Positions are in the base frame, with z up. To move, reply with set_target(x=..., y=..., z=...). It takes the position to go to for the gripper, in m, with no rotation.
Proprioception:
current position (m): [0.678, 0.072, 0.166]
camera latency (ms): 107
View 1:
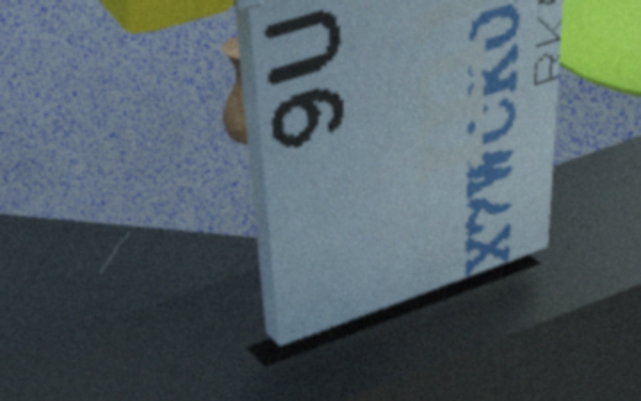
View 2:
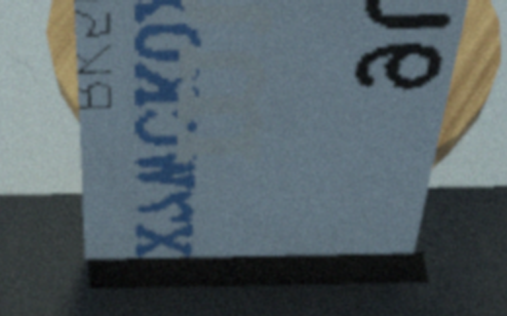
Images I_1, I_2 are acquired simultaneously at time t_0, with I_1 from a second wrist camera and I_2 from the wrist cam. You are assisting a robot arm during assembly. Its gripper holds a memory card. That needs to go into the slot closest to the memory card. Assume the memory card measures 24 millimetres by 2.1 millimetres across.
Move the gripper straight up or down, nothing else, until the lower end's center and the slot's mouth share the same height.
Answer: set_target(x=0.678, y=0.072, z=0.165)
